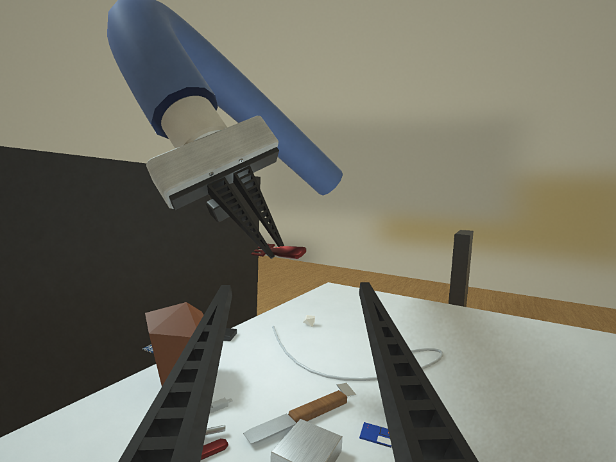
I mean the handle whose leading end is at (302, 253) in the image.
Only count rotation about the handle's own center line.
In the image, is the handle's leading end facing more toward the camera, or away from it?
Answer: toward
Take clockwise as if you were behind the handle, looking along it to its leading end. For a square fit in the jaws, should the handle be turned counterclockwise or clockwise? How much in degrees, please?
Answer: counterclockwise, 12°
